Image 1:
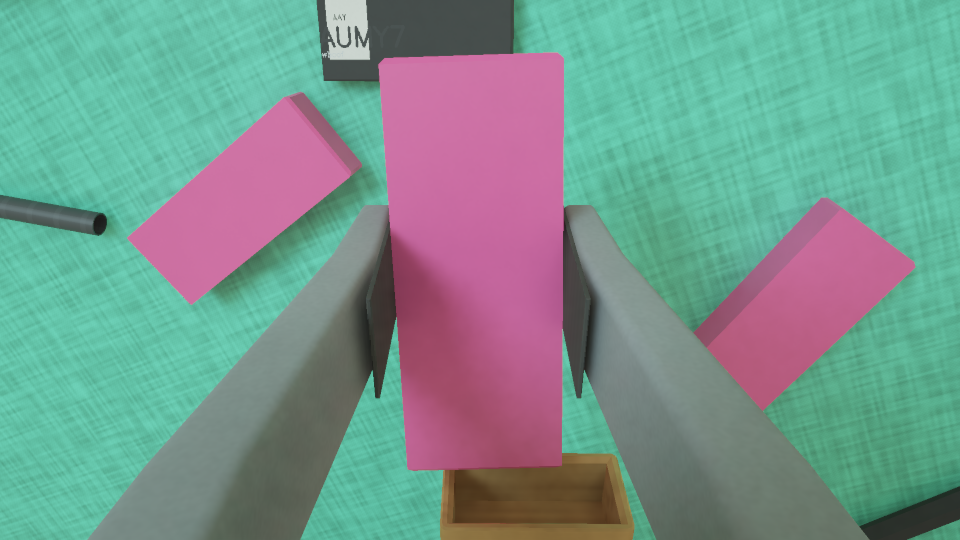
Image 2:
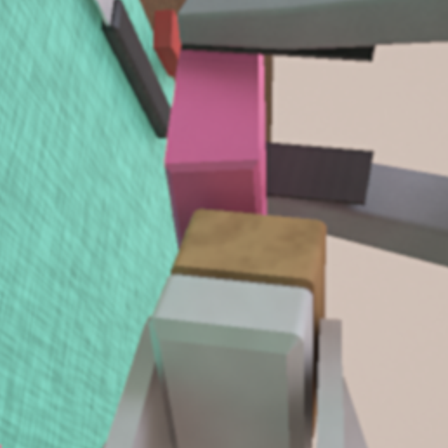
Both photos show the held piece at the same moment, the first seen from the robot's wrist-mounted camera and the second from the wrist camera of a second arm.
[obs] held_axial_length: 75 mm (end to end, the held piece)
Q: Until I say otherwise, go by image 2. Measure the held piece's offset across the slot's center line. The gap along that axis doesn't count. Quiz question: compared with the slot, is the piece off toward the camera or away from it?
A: Toward it
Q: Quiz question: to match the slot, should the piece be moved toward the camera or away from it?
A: Away from it
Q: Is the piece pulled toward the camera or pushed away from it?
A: pulled
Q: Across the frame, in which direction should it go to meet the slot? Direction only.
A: right
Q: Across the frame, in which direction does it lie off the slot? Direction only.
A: left
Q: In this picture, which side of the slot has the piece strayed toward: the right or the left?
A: It has strayed toward the left.
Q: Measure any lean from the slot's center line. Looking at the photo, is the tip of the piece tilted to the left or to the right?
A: To the right.
